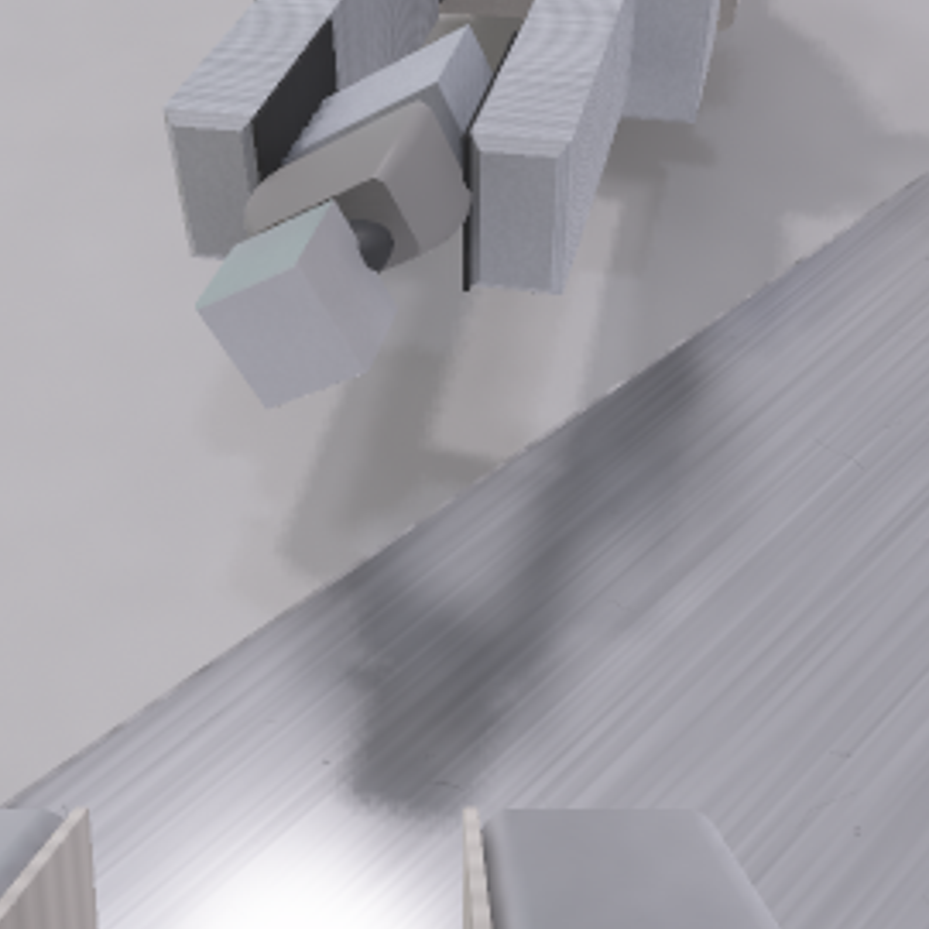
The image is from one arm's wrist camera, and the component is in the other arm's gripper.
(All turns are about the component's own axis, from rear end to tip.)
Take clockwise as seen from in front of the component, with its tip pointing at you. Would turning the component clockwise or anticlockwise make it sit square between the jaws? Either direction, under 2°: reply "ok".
Clockwise

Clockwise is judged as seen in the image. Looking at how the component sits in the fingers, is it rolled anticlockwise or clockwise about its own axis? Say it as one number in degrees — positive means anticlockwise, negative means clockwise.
28

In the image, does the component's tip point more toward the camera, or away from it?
Toward
